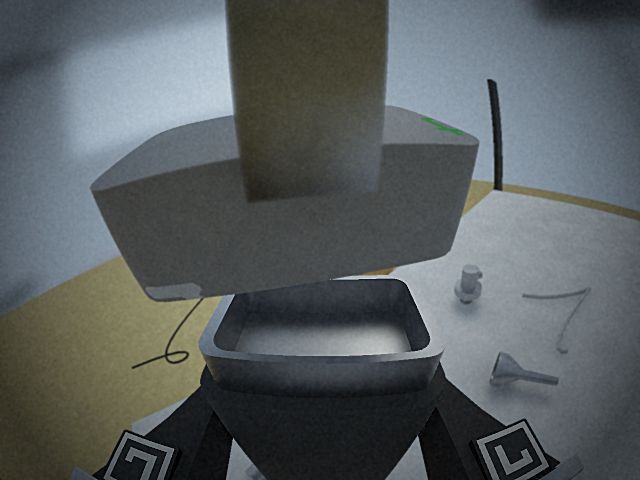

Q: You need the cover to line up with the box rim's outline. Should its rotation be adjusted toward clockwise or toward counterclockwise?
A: It should be adjusted toward clockwise.

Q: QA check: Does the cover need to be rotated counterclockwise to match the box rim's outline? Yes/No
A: No

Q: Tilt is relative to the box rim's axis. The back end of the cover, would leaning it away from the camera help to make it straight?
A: Yes

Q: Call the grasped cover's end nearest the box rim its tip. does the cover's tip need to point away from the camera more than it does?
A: no

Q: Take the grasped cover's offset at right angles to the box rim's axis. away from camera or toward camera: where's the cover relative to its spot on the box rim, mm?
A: away from camera, 0.6 mm

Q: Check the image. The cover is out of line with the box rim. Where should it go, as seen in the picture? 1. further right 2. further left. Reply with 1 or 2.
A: 1
